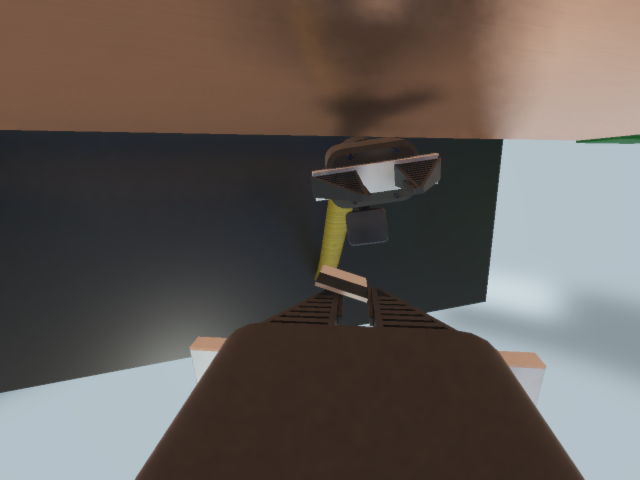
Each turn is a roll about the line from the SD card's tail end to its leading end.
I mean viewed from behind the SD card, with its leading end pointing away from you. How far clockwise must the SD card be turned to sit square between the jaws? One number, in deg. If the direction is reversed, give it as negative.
-18
